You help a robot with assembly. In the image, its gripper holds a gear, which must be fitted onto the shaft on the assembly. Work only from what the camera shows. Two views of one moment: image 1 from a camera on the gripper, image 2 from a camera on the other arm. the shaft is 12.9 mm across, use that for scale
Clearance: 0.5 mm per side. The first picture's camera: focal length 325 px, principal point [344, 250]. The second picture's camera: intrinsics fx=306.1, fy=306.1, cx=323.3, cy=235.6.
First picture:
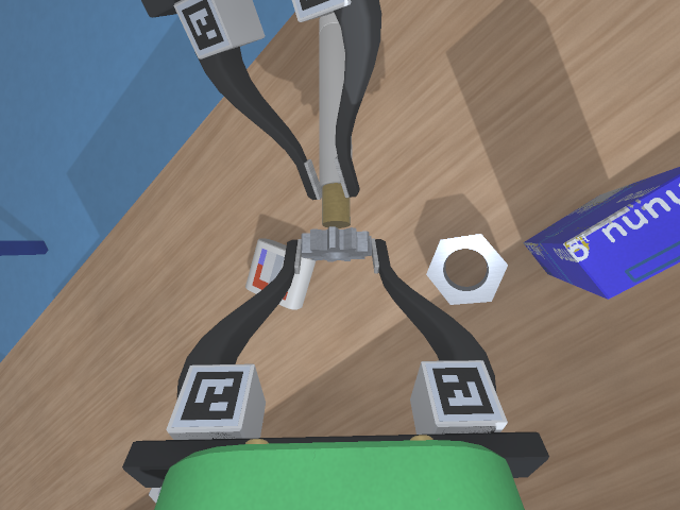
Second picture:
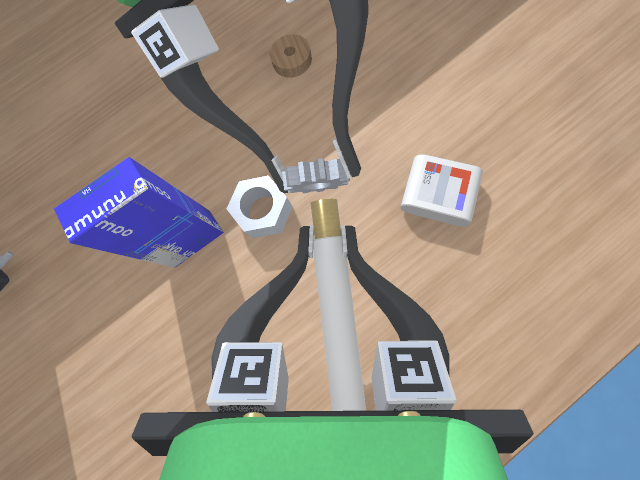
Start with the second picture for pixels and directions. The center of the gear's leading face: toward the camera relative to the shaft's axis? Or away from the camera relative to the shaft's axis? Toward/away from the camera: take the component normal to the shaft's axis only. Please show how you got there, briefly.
The second picture: leading end at [317, 186], shaft at [323, 201]
The first picture: leading end at [336, 236], shaft at [336, 224]
Let g be the gap along the axis, d the offset away from the second picture's camera, and s the offset to the right in the second picture
s ≈ -2.2 mm
In the second picture it looks 7.3 mm out along the axis: 0.99 g - 0.16 d = 7.3
In the first picture it looks -0.1 mm across the axis (right is positive): 0.46 d - 0.89 s = -0.1
Solving: g = 6.7 mm, d = -4.5 mm
Answer: Toward
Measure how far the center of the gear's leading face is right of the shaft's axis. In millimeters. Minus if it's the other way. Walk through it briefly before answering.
Leading end at [317, 186], shaft at [323, 201]
Gap along the axis ≈ 6.7 mm
Pushed straight on, it lands at [319, 200]
Its miss has a component of 4.7 px left
Scale that way ≈ 2.12 px/mm
Offset = 4.7 / 2.12 = 2.2 mm
Answer: -2.2
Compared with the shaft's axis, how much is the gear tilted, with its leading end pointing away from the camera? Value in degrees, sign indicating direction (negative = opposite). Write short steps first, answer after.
Leading end at [317, 186]
10 mm back along its center line: [314, 165]
If it were straight, that would be at [314, 165]
The difference has a component of 0.1 px toward the camera
At about 0.61 px/mm, that's 0.1 / 0.61 = 0.2 mm
Its back end leans asin(0.2 / 10) = 1° that way, so its leading end points away from the camera
Answer: 1
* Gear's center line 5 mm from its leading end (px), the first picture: [336, 247]
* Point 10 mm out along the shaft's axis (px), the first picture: [336, 246]
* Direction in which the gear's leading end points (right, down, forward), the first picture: [-0.01, -0.98, 0.21]
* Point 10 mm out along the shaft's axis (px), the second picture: [321, 181]
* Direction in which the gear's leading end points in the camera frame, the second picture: [0.13, 0.99, -0.03]
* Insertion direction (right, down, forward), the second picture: [0.12, 0.99, -0.05]
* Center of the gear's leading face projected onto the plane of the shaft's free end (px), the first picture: [336, 221]
